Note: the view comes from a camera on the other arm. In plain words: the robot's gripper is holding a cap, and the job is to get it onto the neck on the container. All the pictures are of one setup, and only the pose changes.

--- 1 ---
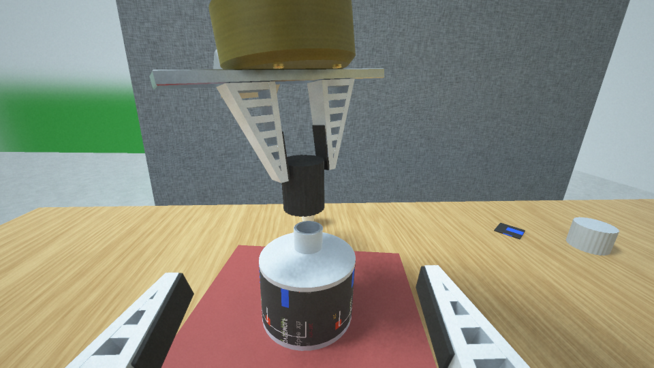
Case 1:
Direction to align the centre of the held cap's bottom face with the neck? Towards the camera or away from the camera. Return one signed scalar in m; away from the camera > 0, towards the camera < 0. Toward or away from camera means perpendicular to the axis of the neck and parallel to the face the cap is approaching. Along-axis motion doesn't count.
-0.002
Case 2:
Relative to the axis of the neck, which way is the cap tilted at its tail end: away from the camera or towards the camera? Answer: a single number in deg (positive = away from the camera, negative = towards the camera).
-1
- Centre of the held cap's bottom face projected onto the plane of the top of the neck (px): (304, 225)

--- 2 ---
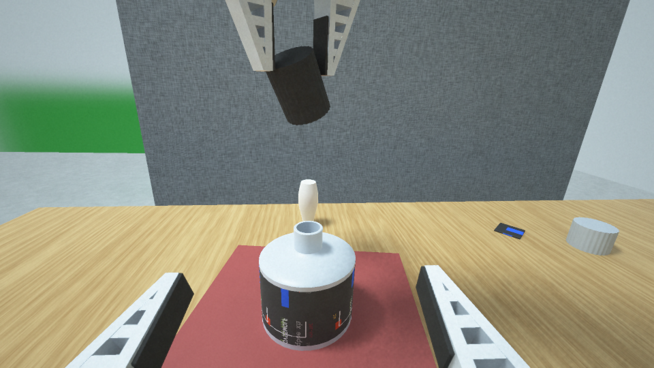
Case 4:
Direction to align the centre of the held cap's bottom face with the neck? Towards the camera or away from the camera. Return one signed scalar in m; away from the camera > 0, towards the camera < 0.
-0.003
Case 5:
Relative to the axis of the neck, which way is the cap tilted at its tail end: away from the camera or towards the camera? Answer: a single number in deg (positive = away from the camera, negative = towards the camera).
-23
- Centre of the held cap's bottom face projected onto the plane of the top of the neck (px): (307, 224)

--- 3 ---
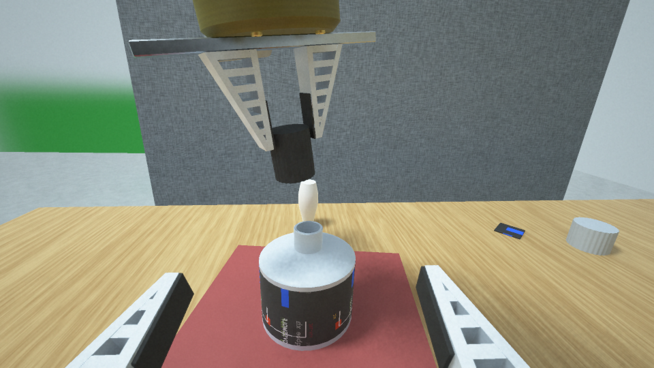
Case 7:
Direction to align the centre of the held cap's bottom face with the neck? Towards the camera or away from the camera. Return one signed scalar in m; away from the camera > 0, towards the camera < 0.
-0.016
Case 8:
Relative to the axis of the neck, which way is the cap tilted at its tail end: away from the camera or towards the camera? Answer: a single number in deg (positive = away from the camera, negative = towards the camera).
-5
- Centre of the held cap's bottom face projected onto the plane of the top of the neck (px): (295, 216)

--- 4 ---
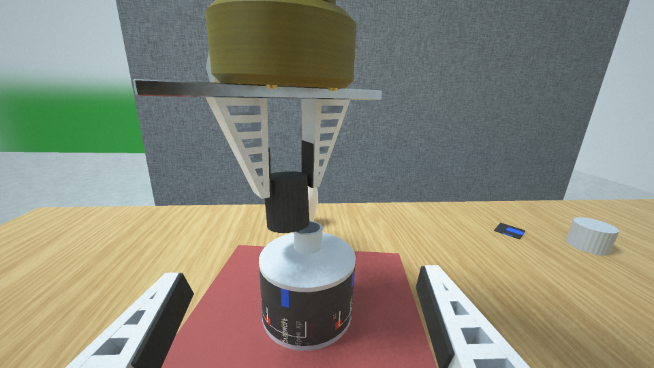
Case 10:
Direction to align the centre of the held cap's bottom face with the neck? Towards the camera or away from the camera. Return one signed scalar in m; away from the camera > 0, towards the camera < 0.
0.004
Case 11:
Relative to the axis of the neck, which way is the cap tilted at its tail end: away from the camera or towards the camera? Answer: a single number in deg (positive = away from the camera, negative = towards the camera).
6
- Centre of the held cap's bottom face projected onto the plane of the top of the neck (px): (288, 230)

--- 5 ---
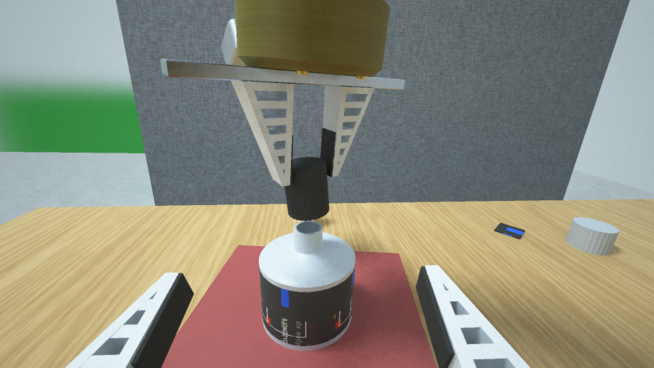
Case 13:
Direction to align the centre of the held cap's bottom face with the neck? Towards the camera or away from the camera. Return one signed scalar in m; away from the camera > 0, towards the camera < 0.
0.000
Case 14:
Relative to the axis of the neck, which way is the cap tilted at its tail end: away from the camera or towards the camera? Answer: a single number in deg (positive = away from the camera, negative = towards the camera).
-3
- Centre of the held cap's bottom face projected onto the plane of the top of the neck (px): (308, 227)

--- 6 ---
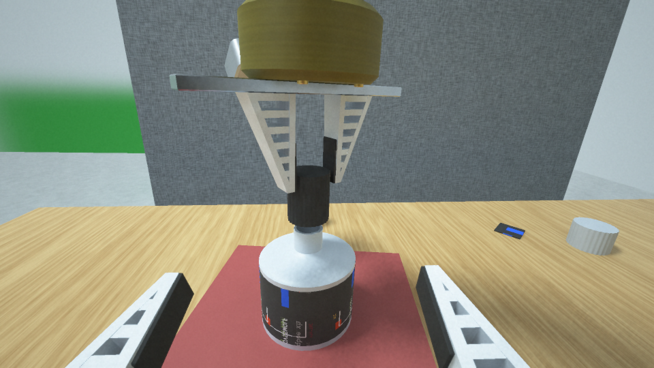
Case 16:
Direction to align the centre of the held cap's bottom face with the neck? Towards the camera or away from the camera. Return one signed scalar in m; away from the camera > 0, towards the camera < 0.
0.000
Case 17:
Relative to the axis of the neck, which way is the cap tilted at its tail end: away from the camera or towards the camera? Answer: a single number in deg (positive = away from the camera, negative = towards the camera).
0
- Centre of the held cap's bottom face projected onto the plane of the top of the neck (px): (308, 227)

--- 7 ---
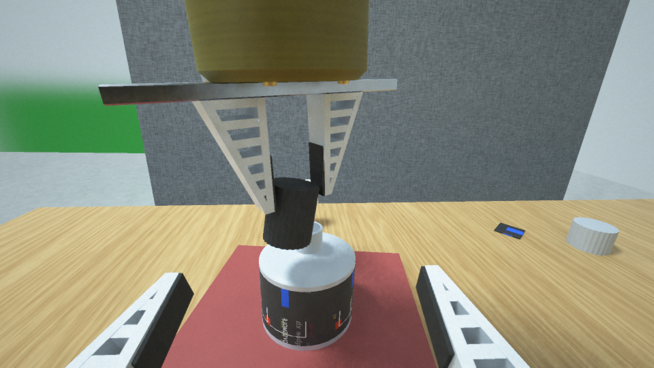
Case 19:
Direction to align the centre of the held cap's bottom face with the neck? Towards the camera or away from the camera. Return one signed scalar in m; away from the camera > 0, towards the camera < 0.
0.025
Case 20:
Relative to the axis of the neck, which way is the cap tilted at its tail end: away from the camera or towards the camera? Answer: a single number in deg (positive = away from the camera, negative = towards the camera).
5
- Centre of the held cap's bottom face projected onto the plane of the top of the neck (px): (287, 249)

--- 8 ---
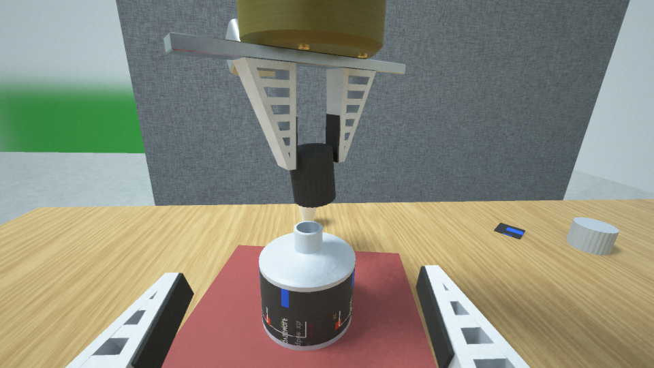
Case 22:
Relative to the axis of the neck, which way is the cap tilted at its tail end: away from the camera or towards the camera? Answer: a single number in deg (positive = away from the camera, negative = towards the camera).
-5
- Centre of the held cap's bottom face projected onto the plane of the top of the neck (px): (314, 227)
